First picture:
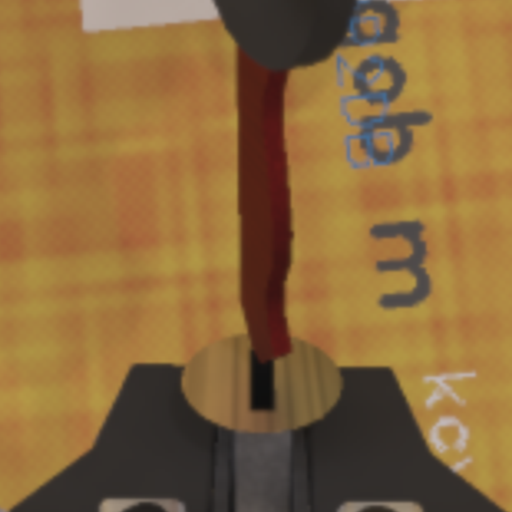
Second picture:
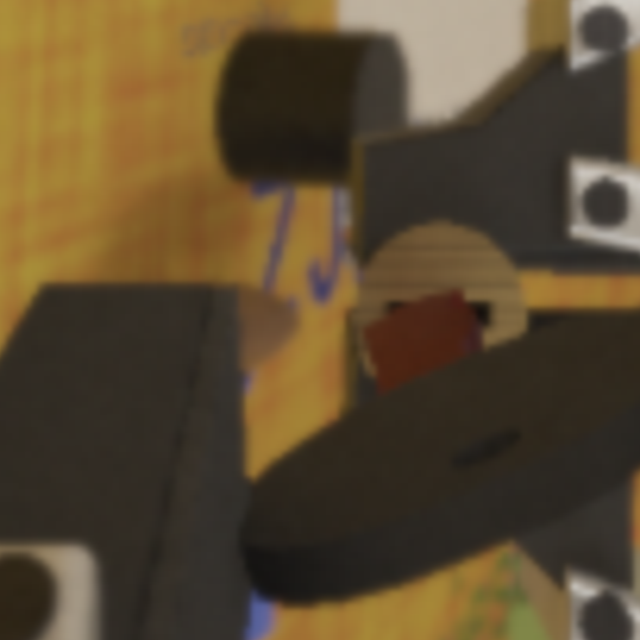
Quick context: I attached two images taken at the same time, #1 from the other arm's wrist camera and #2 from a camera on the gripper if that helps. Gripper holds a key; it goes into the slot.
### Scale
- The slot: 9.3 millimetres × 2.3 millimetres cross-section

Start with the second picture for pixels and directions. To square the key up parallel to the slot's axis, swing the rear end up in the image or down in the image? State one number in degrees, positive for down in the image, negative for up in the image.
-1
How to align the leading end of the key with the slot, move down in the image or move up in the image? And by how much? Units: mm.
Down, 0.4 mm
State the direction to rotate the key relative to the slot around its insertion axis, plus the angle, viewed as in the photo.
clockwise, 21°
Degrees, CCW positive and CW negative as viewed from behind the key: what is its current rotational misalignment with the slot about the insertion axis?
21°
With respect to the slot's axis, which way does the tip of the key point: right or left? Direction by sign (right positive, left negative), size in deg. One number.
-6
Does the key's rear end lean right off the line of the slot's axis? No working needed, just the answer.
Yes
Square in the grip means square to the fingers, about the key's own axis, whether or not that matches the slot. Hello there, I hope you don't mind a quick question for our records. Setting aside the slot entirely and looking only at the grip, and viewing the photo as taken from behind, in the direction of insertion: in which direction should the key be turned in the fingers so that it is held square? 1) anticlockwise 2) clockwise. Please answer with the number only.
2
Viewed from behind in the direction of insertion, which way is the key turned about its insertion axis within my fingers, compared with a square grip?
Anticlockwise
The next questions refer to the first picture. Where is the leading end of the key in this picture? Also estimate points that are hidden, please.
[265, 352]
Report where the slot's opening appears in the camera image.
[262, 378]
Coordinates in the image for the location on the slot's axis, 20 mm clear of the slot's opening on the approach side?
[264, 175]
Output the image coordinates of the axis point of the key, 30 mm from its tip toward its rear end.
[264, 55]
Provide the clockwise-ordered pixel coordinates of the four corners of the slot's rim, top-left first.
[249, 348], [272, 348], [276, 411], [250, 411]
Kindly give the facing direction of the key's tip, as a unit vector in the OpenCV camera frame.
[0.00, 0.94, 0.33]
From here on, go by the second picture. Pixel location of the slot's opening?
[439, 315]
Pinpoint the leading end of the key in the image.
[413, 313]
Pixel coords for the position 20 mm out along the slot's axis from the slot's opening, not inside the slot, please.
[436, 356]
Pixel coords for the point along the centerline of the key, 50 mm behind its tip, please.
[488, 466]
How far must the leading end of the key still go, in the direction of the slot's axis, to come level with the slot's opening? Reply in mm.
1.2 mm
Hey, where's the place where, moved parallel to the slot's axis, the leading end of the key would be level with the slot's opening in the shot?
[413, 311]
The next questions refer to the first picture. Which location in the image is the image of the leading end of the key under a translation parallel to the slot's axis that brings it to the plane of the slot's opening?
[265, 363]
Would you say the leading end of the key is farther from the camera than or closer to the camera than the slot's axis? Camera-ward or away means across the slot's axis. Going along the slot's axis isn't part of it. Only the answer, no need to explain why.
Farther
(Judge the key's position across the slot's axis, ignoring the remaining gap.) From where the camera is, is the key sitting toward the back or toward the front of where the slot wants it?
back
